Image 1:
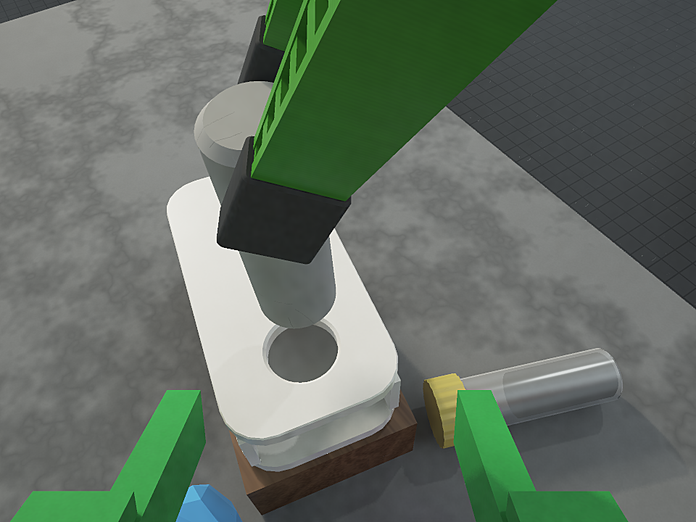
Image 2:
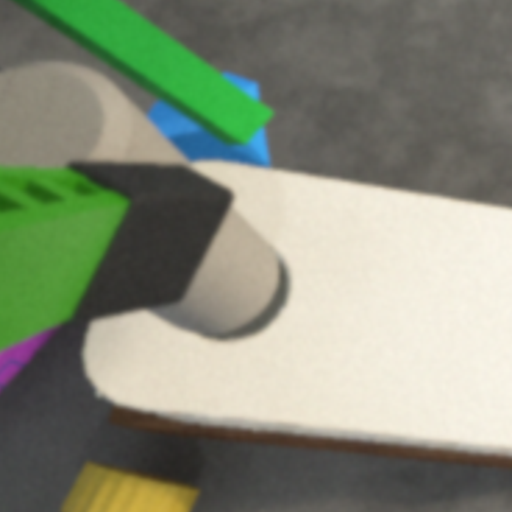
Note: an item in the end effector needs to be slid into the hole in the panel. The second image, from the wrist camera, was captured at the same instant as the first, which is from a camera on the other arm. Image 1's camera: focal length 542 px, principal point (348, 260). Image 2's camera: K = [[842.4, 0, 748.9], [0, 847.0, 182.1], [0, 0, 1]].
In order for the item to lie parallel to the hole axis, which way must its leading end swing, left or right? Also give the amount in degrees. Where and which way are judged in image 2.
Left, 4 deg
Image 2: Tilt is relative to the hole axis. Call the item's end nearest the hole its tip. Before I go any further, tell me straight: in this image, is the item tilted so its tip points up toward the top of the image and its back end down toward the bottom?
No
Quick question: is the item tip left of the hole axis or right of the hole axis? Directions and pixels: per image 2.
Right
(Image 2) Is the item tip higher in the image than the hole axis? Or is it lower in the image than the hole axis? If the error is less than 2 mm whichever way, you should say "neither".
Lower
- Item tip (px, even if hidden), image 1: (298, 296)
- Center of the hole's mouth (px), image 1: (301, 347)
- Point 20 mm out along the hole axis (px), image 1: (293, 310)
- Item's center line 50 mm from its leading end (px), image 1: (265, 167)
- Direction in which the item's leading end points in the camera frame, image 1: [0.04, 0.53, 0.84]
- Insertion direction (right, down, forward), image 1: [0.04, 0.60, 0.80]
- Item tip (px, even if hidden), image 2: (221, 282)
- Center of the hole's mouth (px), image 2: (230, 288)
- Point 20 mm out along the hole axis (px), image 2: (198, 263)
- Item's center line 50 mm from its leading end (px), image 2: (80, 173)
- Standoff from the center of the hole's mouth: 19.0 mm
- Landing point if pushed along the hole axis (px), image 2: (248, 304)
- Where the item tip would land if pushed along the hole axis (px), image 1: (305, 332)
